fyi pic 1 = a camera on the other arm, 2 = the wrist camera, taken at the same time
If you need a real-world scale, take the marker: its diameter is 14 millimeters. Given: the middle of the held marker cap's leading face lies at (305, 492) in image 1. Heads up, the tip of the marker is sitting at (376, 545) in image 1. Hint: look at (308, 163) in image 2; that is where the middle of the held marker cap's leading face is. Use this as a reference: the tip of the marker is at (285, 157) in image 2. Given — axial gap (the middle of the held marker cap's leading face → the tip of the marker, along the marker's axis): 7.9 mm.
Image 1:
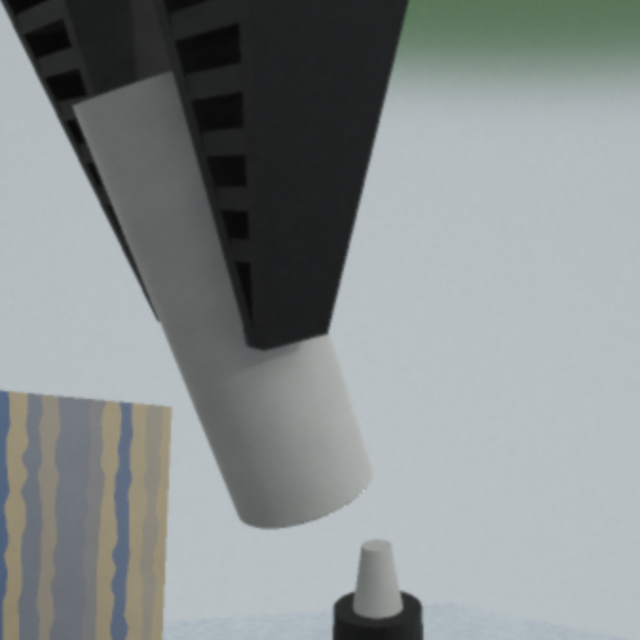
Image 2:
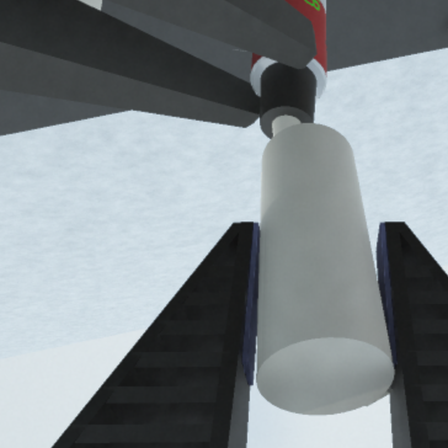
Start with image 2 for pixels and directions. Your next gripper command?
Tilt the held marker cap's rear end 3° left and 16° to the far side, pivoting on its leading end. Shift the held marker cap 5 mm left and 8 mm to the far side. Then slide it straight on.
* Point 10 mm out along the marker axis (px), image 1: (375, 476)
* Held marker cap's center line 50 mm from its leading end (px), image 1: (164, 98)
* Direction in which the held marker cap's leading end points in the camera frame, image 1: [0.28, 0.84, 0.45]
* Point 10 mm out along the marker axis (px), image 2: (284, 193)
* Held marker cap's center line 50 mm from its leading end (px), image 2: (324, 367)
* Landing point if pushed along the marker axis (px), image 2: (308, 134)
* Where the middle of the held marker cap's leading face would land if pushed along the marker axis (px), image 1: (308, 546)
